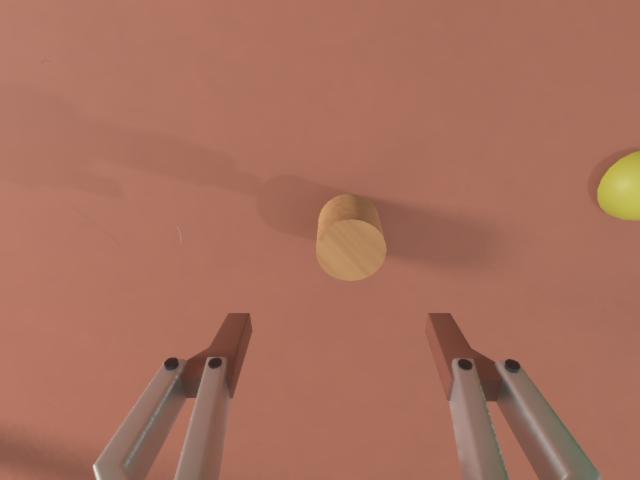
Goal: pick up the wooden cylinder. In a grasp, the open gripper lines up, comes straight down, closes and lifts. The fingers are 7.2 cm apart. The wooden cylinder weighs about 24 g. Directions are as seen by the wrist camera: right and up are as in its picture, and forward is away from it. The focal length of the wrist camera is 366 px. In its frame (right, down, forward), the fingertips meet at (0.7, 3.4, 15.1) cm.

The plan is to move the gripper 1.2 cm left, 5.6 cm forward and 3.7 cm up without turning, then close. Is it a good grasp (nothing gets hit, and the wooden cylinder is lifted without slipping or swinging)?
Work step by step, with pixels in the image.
Open fingertips: (248, 235) and (375, 234)
Their height above the table: 2.1 cm
Way in: a finger hits the wooden cylinder at (379, 239).
Answer: No
